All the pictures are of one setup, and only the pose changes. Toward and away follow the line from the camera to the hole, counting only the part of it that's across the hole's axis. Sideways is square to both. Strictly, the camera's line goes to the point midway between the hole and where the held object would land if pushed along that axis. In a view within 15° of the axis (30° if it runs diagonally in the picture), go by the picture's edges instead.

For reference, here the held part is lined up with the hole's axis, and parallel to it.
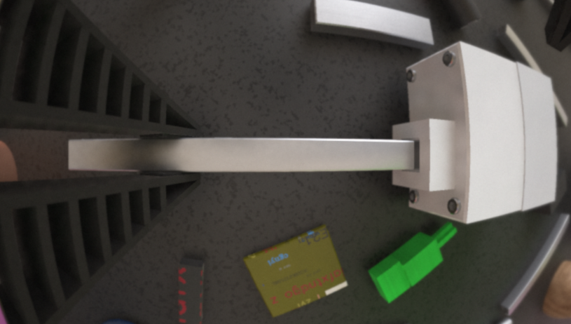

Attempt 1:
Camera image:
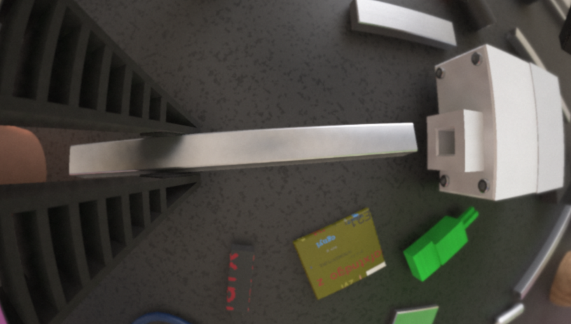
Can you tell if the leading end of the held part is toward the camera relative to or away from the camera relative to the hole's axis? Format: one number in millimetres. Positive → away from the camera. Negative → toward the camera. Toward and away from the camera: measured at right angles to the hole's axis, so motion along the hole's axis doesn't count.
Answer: -4.8
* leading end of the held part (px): x=407, y=139

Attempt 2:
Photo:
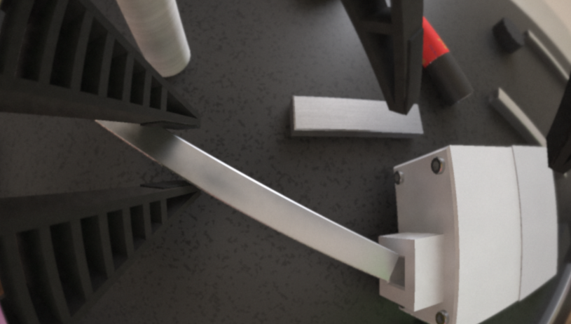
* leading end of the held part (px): x=386, y=265

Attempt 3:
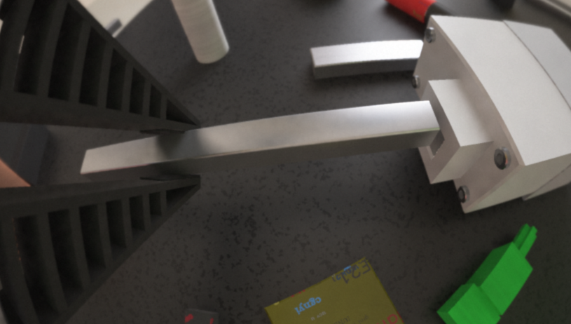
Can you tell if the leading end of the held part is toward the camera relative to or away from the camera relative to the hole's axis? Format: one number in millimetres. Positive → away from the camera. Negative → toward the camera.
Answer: -5.6
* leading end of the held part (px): x=429, y=123

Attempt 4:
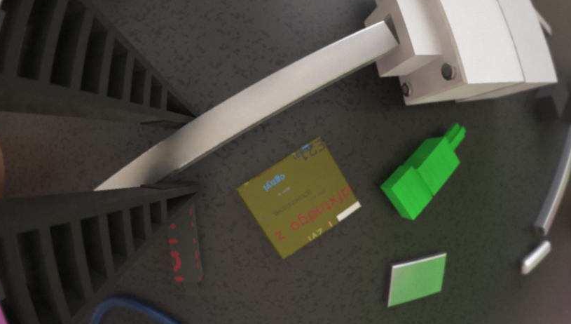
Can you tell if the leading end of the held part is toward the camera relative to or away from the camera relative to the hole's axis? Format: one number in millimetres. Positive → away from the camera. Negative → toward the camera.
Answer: -2.4
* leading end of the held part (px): x=385, y=38

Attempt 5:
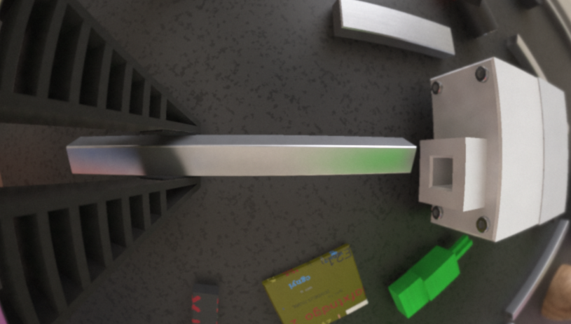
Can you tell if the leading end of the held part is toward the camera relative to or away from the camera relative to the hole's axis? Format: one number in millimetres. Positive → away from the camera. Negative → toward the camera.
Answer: 8.7
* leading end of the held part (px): x=406, y=154

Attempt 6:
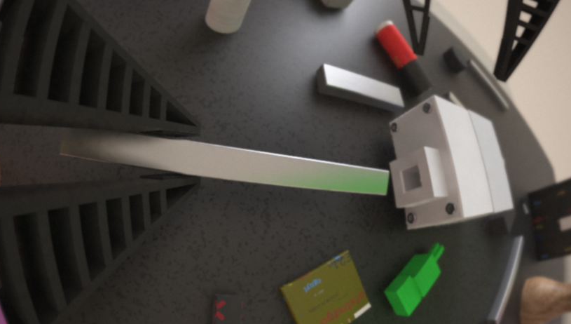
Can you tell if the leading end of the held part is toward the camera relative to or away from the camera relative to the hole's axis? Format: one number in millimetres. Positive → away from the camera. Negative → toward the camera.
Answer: -1.4
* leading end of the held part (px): x=379, y=182

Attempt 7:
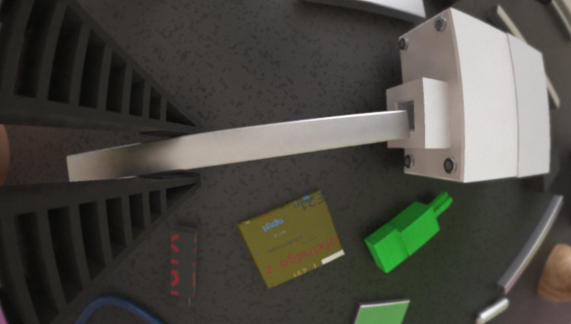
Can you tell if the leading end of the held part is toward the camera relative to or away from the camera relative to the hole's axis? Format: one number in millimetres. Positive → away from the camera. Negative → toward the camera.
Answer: 0.8
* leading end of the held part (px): x=400, y=124
